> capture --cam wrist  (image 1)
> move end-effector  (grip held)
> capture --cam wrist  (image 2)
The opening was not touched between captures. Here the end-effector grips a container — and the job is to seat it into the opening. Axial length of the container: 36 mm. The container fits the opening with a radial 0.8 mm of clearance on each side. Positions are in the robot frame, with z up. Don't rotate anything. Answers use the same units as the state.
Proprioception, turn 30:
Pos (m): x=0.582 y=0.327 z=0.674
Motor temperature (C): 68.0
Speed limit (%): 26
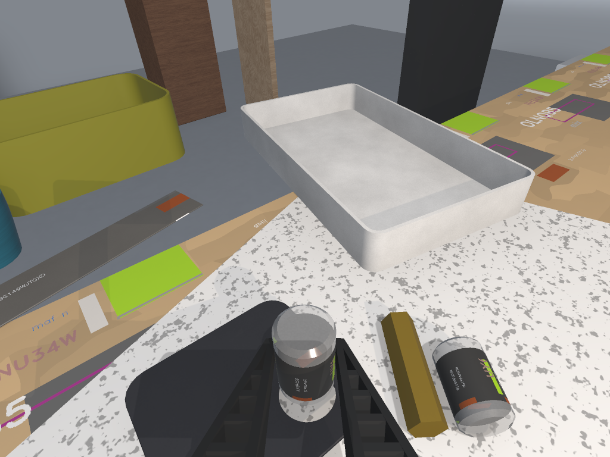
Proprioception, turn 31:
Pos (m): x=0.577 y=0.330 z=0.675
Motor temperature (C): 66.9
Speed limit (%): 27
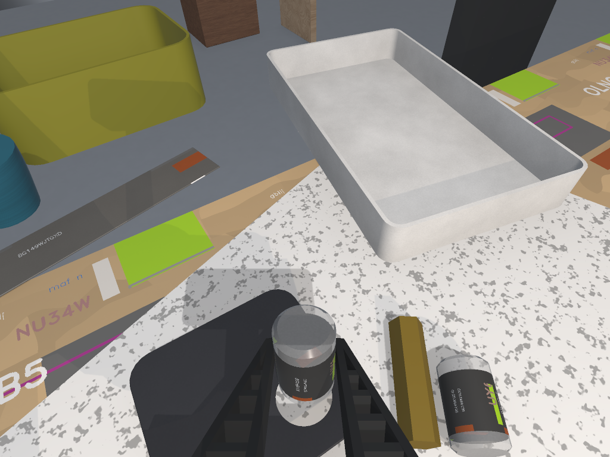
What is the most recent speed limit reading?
27%
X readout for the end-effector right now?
0.577 m
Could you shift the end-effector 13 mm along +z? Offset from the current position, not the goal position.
x=0.000 y=0.000 z=0.013
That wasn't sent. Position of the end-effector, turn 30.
x=0.582 y=0.327 z=0.674
